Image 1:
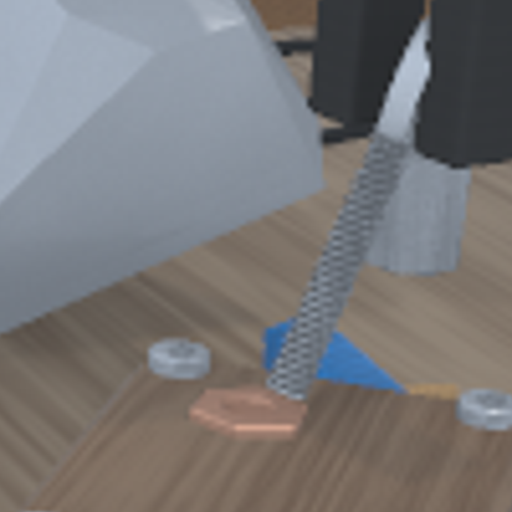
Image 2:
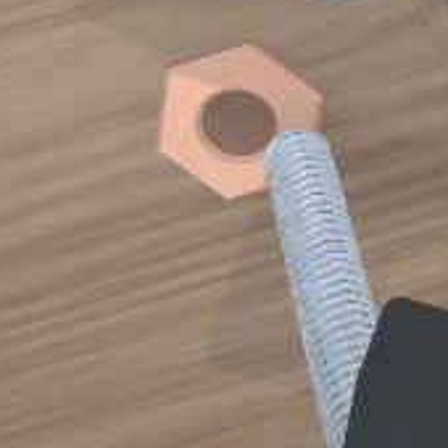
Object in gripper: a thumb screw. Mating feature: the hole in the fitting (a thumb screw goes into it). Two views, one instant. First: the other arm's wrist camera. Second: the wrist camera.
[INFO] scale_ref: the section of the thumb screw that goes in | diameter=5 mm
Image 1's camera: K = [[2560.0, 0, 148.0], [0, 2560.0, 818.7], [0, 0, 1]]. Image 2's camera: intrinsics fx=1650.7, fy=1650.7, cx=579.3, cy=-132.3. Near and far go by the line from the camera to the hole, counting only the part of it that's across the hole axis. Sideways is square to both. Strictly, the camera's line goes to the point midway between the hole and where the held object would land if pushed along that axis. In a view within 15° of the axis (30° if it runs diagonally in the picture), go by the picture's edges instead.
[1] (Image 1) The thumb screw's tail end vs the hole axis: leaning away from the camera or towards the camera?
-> Away
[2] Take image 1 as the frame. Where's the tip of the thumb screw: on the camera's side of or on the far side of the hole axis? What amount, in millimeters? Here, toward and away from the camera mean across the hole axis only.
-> 2.9 mm to the far side
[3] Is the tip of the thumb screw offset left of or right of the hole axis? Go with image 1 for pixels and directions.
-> Right
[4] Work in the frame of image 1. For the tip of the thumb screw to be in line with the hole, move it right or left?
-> Left
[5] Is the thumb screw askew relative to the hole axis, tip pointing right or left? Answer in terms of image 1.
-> Left
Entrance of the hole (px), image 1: (249, 406)
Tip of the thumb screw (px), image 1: (285, 391)
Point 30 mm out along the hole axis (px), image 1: (277, 123)
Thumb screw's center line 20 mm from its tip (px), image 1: (360, 215)
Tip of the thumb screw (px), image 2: (296, 154)
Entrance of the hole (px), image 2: (237, 126)
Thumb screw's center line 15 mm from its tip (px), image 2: (332, 297)
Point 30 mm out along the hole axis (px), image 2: (133, 389)
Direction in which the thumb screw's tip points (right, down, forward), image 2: [-0.30, -0.48, 0.82]
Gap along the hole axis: 0.9 mm
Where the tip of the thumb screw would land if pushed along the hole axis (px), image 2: (298, 147)
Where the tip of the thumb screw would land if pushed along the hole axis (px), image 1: (284, 399)
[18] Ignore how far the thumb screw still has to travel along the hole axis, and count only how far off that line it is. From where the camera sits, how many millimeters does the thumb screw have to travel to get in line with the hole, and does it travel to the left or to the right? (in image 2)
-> 4.7 mm, to the left
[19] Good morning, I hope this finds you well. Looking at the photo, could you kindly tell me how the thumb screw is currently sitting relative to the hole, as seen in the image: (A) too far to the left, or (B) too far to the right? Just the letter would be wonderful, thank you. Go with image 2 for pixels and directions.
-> B
